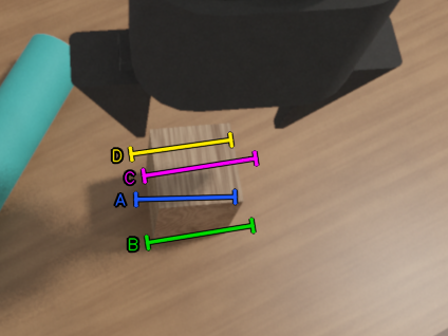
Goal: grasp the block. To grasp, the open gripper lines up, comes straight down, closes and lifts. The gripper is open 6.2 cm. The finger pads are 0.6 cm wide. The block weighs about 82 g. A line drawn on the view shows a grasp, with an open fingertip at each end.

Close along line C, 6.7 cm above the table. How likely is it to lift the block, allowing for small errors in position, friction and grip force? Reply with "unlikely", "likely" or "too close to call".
unlikely
